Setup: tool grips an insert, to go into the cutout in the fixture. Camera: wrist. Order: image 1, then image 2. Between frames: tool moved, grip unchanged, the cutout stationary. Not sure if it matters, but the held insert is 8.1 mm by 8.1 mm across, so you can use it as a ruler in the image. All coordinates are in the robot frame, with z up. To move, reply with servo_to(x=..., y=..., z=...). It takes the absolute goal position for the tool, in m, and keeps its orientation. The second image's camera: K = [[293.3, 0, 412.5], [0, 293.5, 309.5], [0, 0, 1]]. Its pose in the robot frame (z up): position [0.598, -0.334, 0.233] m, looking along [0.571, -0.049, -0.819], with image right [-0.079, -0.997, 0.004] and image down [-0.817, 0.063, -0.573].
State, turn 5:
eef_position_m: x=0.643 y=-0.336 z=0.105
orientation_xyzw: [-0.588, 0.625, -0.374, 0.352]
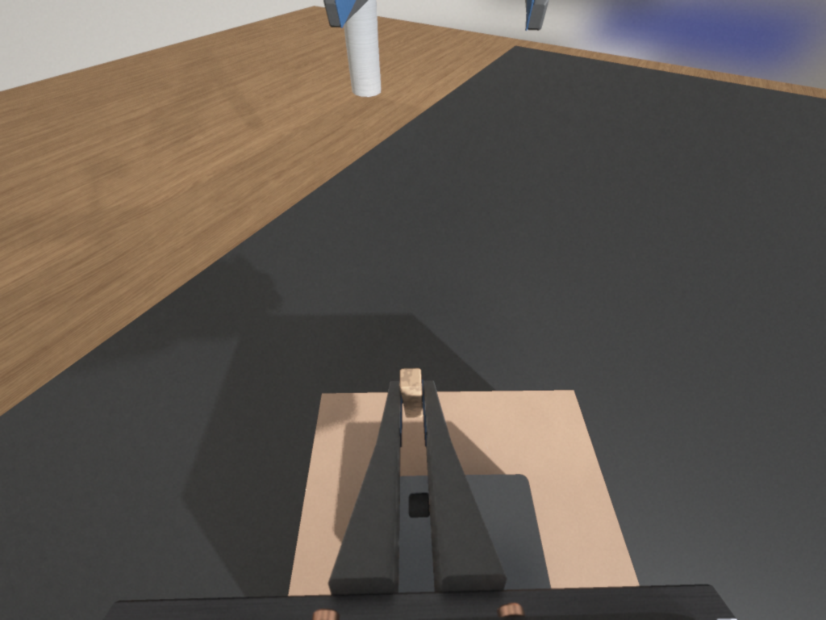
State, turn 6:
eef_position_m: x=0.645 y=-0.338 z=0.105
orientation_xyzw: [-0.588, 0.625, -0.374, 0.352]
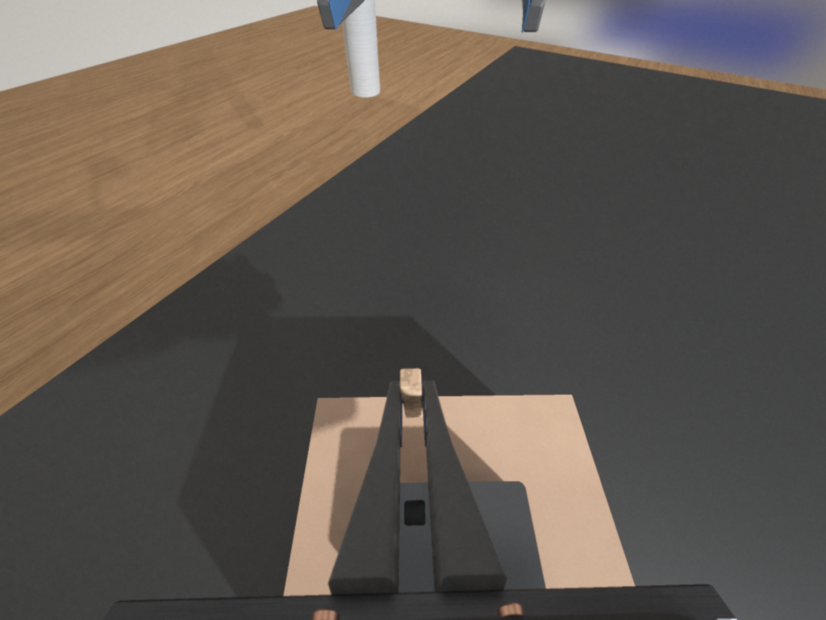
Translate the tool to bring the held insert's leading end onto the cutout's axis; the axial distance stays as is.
servo_to(x=0.605, y=-0.335, z=0.105)
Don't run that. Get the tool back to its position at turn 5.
servo_to(x=0.643, y=-0.336, z=0.105)
